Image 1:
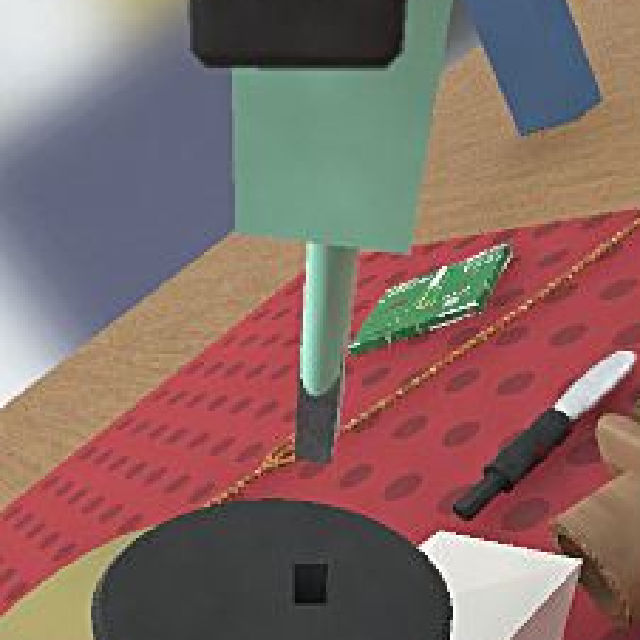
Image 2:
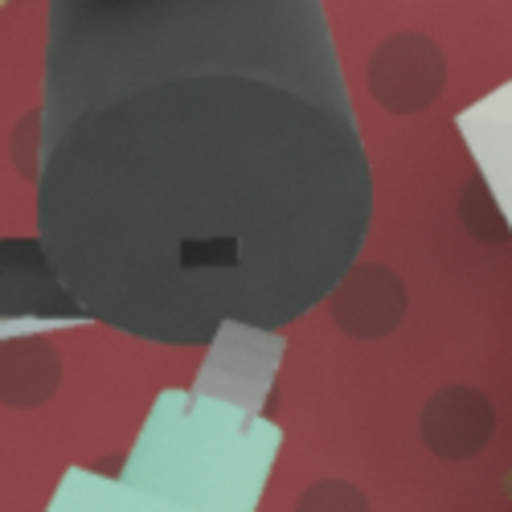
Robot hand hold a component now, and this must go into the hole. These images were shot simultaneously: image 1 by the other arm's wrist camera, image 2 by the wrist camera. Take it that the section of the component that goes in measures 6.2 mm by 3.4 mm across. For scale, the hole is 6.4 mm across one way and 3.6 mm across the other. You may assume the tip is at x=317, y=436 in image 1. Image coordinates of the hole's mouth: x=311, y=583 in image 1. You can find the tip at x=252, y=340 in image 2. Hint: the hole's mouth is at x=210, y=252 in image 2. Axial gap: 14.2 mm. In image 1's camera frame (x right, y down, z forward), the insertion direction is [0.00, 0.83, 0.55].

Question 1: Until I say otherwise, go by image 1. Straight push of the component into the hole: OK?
No. Tilt the component's back end 2° left and 20° to the far side, pivoting on its tip. Twist it 10° counterclockwise, as seen from its back end. Shift the component 3 mm to the near side. Then push it straight in.
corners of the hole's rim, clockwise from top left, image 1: x=292, y=564, x=328, y=564, x=331, y=603, x=293, y=603
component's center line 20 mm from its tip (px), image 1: x=333, y=250
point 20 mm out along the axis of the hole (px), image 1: x=317, y=392
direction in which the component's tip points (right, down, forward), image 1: [-0.02, 0.59, 0.81]
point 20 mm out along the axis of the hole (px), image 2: x=224, y=378
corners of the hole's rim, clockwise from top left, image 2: x=179, y=240, x=241, y=236, x=241, y=264, x=179, y=268
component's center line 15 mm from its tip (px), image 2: x=206, y=445
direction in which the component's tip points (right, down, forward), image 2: [0.35, -0.66, 0.66]
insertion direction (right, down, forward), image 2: [0.00, -0.68, 0.73]
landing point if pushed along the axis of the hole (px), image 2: x=240, y=253
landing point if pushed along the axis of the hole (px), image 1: x=313, y=564

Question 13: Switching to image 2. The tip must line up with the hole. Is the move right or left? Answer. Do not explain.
left

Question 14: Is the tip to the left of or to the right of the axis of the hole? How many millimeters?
right, 3 mm

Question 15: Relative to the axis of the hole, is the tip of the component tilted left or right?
right

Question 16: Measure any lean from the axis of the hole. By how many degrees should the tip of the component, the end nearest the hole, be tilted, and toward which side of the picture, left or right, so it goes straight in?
21° to the left
